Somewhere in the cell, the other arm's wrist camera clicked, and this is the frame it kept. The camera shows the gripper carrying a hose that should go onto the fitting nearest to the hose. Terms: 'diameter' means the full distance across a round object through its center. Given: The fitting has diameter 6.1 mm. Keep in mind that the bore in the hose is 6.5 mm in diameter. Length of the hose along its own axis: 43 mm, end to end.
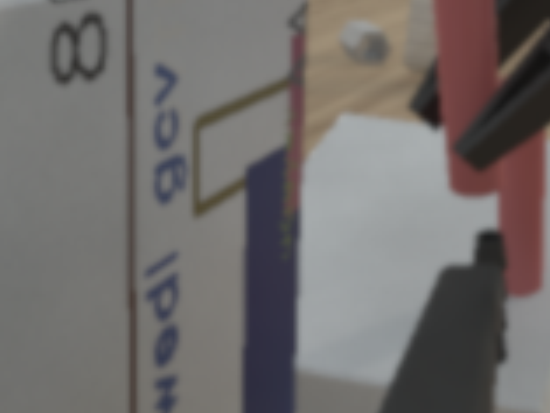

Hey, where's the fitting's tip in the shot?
(489, 236)
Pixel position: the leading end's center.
(477, 185)
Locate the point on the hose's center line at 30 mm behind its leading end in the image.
(463, 3)
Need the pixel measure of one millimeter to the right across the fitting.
6.1
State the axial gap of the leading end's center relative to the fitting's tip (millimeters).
11.7 mm
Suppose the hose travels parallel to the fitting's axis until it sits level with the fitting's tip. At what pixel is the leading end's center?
(477, 246)
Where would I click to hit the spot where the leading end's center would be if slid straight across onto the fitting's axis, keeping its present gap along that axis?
(489, 176)
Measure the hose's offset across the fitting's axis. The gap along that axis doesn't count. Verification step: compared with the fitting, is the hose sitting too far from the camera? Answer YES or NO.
NO
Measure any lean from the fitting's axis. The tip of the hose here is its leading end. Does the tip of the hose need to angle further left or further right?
Further left
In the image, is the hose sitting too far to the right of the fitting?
No
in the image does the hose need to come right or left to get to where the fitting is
right
